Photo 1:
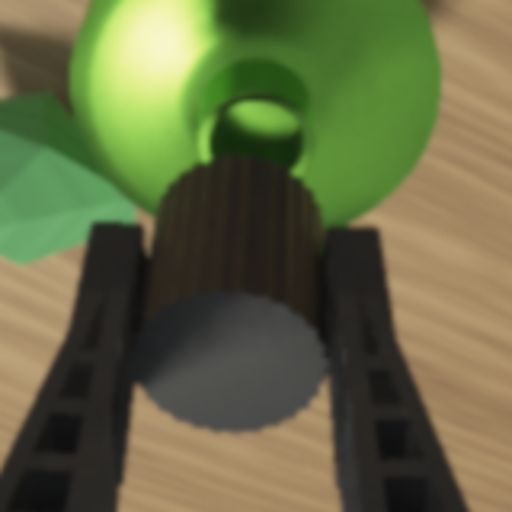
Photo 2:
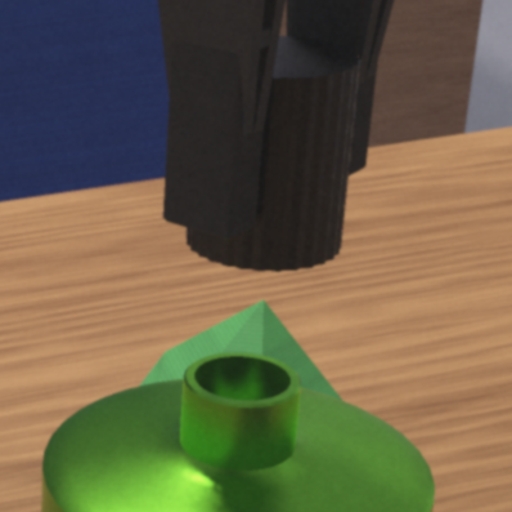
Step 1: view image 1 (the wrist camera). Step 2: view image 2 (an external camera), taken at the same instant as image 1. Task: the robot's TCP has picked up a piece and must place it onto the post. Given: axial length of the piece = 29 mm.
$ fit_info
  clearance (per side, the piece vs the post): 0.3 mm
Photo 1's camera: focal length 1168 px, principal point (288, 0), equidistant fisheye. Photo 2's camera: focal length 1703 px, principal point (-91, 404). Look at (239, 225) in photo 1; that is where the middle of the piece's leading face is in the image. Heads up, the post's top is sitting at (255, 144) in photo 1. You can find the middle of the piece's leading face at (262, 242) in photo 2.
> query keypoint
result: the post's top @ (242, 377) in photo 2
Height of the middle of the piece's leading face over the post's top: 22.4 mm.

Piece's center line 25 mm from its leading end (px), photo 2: (275, 81)
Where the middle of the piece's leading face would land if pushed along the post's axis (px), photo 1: (241, 142)
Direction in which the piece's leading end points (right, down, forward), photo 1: [0.01, -0.42, 0.91]
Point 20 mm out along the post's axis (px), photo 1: (255, 217)
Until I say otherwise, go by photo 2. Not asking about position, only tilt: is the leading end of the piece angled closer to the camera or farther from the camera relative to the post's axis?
Closer
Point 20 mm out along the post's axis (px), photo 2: (251, 261)
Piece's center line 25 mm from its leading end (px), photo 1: (230, 345)
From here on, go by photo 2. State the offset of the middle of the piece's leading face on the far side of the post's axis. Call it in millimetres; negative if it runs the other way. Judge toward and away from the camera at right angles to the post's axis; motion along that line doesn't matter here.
1.7
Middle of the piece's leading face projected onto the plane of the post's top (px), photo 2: (252, 373)
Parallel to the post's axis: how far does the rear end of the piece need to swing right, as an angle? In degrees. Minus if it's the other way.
0
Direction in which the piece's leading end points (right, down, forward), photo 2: [0.02, 0.89, 0.45]
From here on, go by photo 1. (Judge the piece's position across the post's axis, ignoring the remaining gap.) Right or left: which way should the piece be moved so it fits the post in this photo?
right
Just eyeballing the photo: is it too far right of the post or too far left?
It's too far left.
